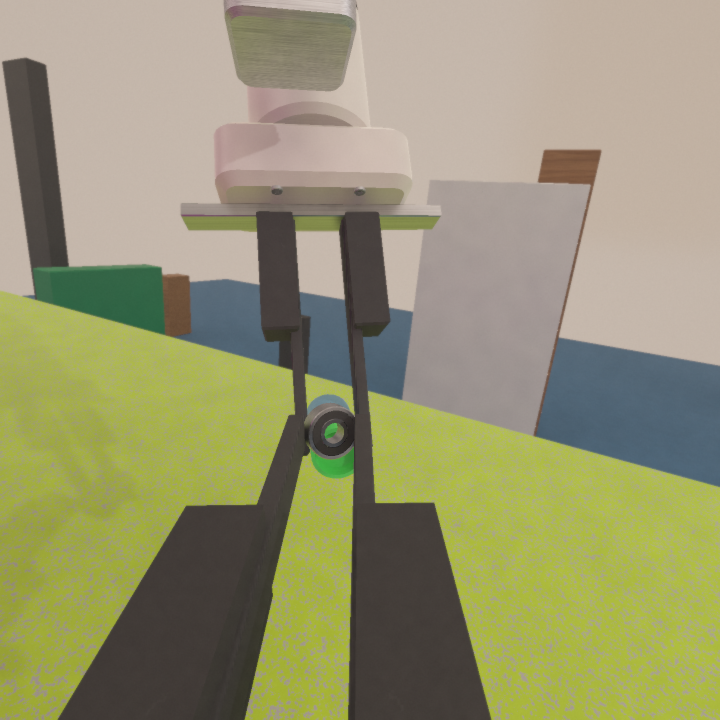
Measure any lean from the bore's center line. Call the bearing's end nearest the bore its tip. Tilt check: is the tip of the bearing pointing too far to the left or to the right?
left
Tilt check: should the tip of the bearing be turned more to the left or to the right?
right
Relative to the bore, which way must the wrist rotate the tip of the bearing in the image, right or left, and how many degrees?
Right, 15.0 degrees
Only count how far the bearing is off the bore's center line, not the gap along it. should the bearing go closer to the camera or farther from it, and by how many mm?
farther from the camera, 16.9 mm
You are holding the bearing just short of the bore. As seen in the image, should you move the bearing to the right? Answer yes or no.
Yes
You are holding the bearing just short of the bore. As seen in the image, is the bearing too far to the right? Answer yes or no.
No
